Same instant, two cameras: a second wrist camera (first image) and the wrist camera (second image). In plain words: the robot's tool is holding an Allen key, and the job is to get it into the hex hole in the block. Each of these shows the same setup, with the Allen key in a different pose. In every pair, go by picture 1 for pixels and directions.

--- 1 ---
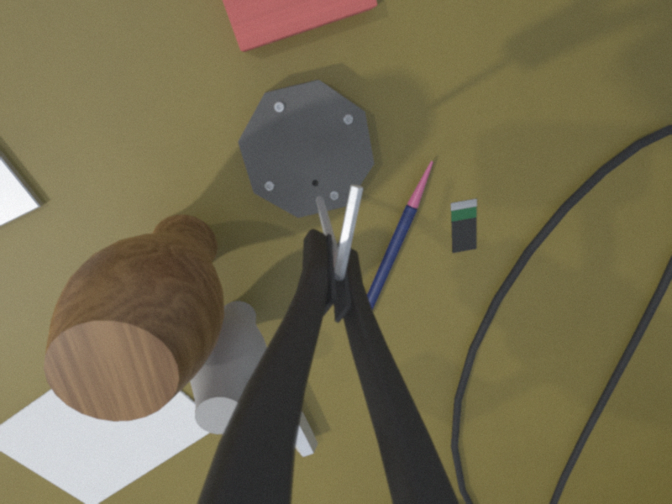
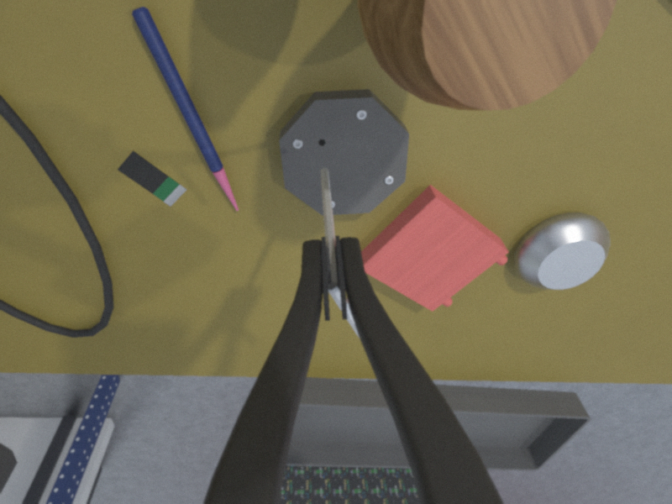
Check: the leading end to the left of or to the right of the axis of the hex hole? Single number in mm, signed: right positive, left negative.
-0.1

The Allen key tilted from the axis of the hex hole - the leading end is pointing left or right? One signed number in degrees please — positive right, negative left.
0

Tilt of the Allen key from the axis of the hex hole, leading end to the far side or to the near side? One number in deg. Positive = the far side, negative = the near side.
0

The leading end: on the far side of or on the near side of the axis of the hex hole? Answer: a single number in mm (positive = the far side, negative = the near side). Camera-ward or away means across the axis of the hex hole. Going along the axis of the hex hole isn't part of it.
-0.1

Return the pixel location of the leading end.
(319, 199)

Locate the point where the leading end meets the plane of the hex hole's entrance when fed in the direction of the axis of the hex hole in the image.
(315, 182)

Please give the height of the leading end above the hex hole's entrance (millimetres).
25.6 mm

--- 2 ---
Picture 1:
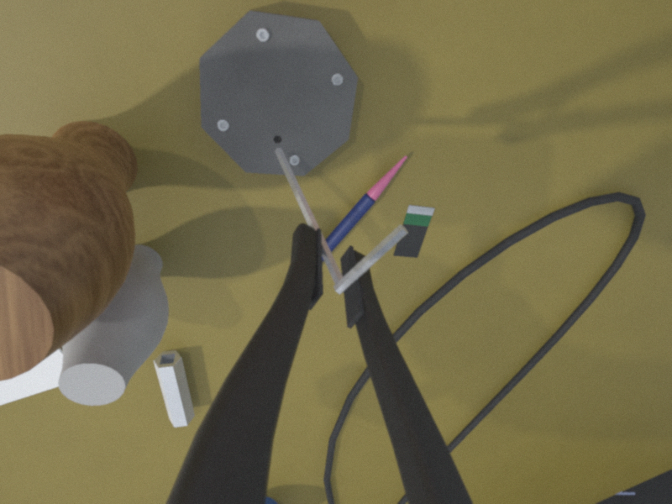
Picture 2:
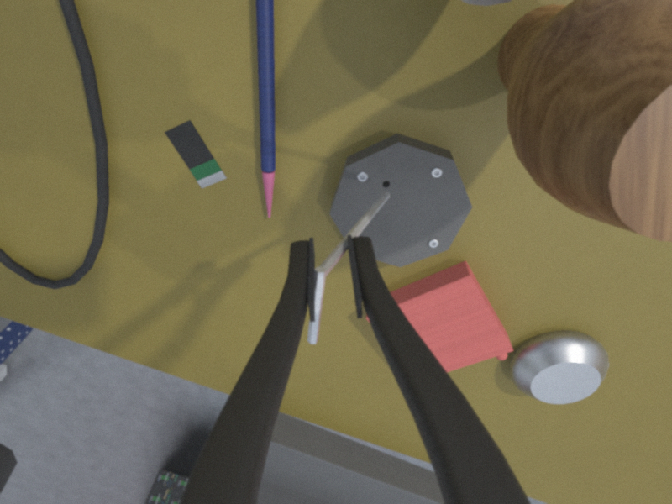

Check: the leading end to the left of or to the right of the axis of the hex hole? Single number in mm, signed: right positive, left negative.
-0.6

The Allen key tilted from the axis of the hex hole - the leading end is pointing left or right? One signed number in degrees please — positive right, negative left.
-8

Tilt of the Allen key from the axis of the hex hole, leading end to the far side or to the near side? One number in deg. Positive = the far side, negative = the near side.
-17

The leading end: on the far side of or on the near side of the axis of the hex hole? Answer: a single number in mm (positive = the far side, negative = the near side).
0.8

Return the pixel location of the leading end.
(278, 150)

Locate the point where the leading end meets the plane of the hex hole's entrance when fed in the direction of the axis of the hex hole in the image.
(276, 141)

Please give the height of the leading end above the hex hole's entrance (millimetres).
11.1 mm

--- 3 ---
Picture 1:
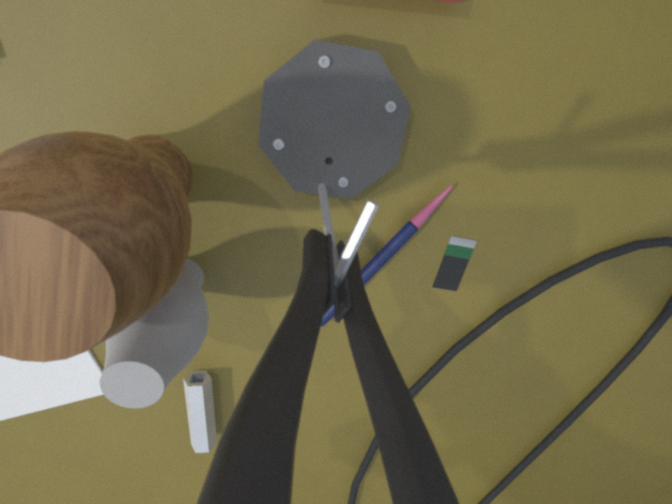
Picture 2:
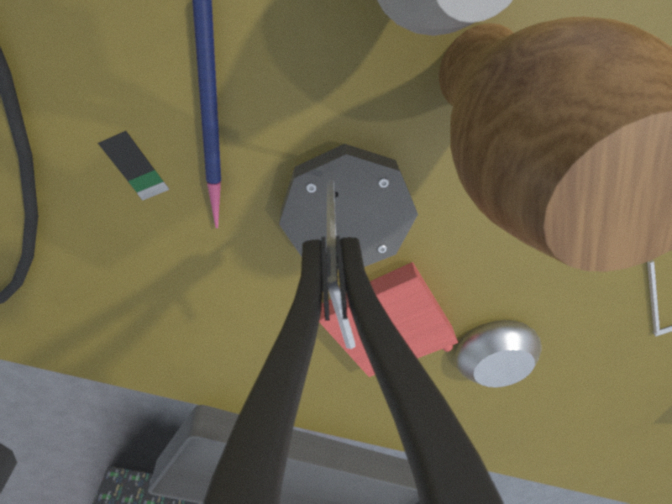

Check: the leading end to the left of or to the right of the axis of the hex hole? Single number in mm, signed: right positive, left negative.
-5.9

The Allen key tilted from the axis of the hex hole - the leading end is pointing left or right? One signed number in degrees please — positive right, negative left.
3

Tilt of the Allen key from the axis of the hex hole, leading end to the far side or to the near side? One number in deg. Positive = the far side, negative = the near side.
-4

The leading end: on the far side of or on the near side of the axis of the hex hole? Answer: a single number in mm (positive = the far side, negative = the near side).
7.1

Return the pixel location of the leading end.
(321, 186)

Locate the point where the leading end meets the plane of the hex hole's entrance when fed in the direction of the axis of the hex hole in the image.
(320, 182)

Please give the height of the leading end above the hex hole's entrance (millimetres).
6.0 mm

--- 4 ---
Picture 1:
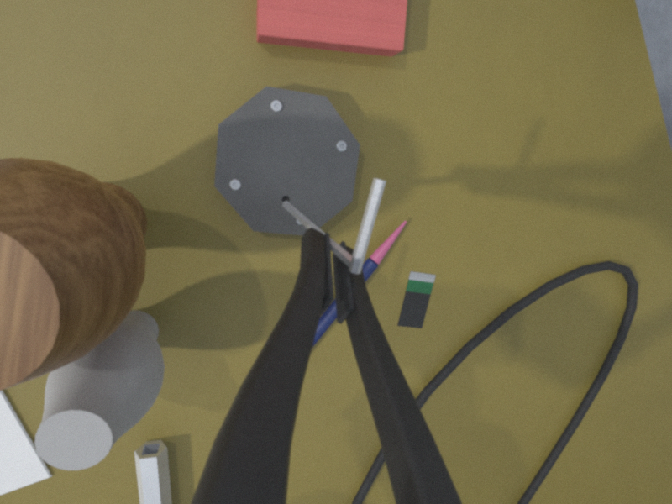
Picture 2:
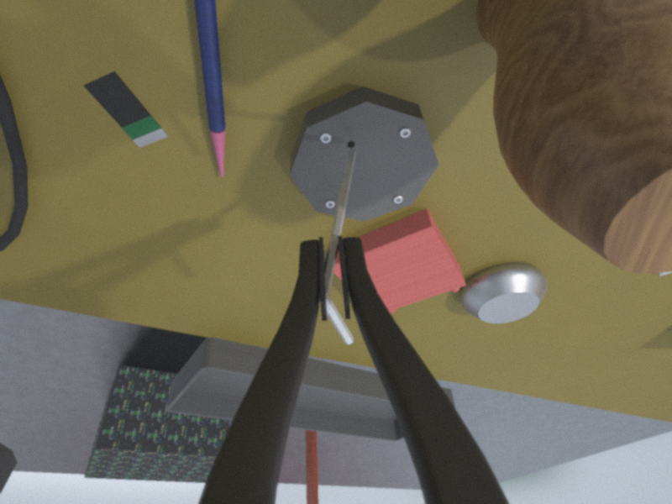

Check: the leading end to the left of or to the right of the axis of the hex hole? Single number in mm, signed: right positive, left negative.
-0.7

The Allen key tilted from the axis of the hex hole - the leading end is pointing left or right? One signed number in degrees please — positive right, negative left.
-10

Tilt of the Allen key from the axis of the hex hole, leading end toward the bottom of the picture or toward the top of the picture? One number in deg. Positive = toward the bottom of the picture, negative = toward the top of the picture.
-7

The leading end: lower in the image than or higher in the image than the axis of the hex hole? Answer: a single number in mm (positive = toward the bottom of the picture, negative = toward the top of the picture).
1.1

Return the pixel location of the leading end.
(285, 204)

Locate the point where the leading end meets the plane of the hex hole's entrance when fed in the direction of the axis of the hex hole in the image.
(284, 202)

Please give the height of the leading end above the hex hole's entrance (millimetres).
6.1 mm

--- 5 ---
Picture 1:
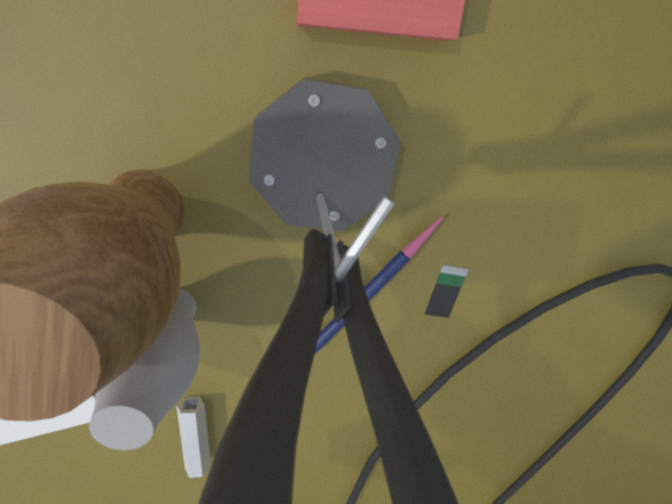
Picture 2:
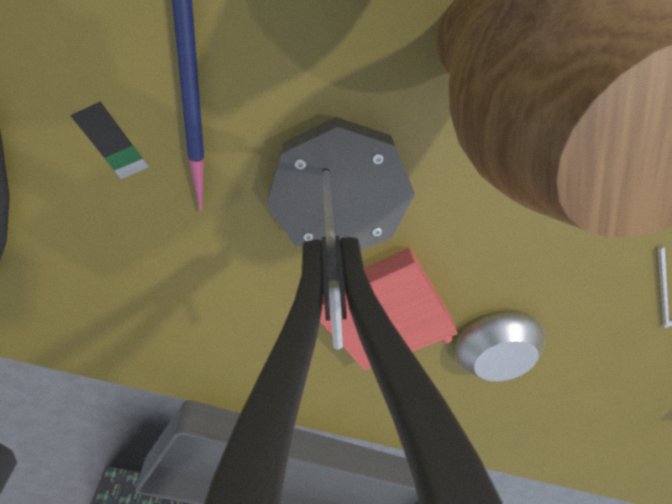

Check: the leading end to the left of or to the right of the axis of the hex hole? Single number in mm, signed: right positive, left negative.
0.0

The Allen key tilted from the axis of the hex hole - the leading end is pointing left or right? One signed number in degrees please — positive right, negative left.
0

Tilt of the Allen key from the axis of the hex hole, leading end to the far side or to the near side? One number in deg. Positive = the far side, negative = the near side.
0

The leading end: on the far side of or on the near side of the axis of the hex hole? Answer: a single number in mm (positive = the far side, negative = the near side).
0.0

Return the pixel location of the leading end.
(319, 196)

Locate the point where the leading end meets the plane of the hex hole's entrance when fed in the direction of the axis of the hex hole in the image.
(319, 195)

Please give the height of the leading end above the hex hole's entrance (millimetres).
1.1 mm
